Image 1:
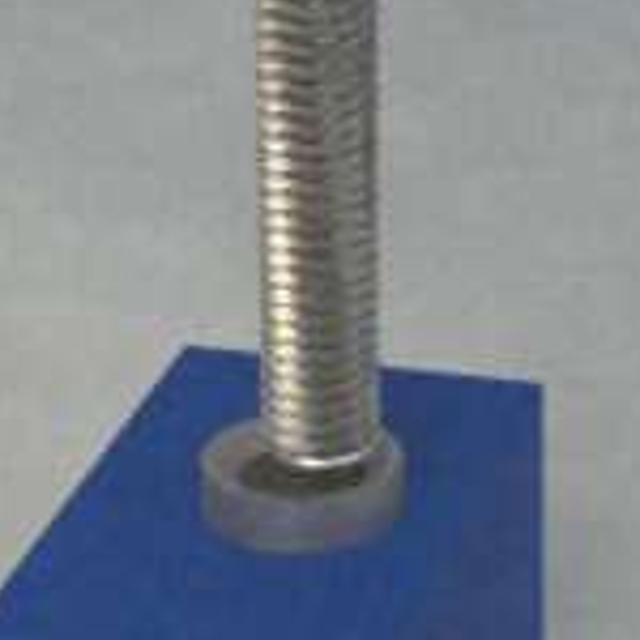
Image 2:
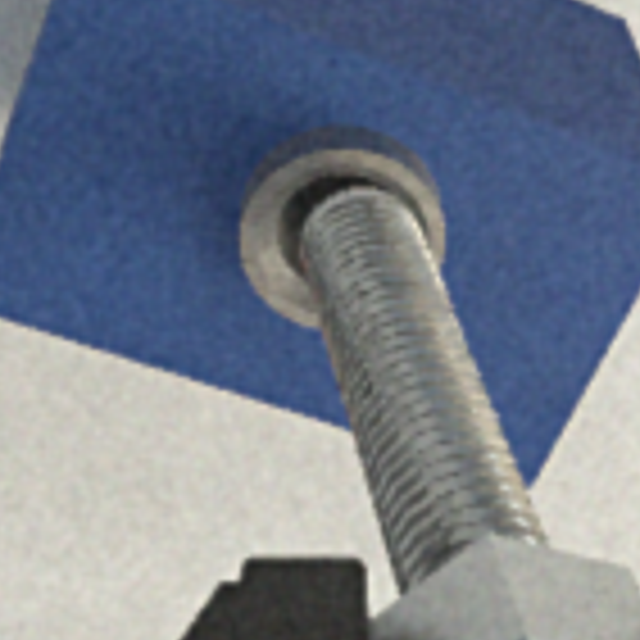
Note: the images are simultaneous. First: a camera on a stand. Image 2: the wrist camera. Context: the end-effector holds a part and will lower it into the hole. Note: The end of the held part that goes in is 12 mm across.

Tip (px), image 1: [320, 439]
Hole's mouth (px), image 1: [302, 457]
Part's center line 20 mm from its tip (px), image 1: [318, 270]
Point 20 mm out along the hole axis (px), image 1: [297, 278]
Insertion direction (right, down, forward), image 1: [-0.01, 0.90, 0.44]
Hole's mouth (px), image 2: [343, 242]
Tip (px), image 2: [358, 239]
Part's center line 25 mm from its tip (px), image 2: [404, 370]
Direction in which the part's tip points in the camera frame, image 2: [-0.22, -0.51, 0.83]
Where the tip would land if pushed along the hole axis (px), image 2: [357, 227]
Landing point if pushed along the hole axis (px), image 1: [321, 462]
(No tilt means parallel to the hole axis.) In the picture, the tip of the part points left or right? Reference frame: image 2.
left
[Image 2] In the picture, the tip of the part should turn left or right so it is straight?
right
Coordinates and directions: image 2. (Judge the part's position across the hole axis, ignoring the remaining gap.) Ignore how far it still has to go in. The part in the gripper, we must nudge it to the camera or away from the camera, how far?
Away from the camera, 2 mm.
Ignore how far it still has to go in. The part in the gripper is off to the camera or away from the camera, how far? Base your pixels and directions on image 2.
To the camera, 2 mm.
